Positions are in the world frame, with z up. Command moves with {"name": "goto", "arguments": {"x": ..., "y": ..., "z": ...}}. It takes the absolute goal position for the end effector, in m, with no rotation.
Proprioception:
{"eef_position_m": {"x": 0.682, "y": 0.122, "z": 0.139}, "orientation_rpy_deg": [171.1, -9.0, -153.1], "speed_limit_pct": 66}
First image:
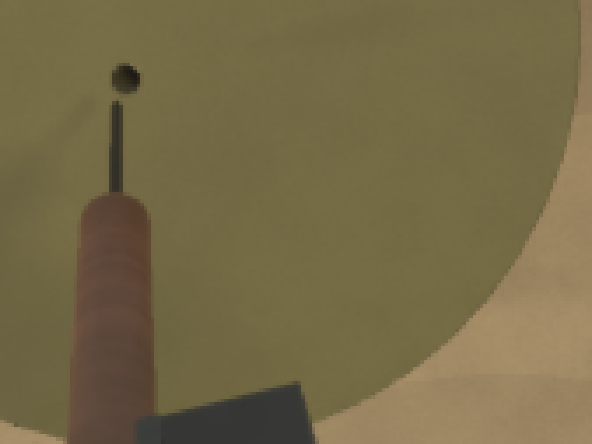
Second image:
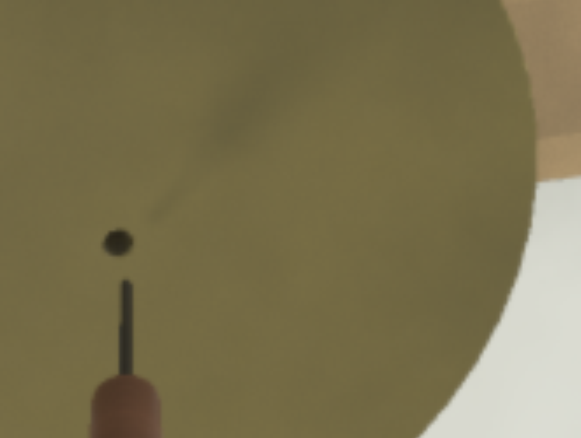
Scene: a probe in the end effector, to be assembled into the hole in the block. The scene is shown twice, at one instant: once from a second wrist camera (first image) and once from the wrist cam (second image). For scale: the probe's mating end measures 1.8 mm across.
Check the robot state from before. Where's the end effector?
{"x": 0.682, "y": 0.122, "z": 0.139}
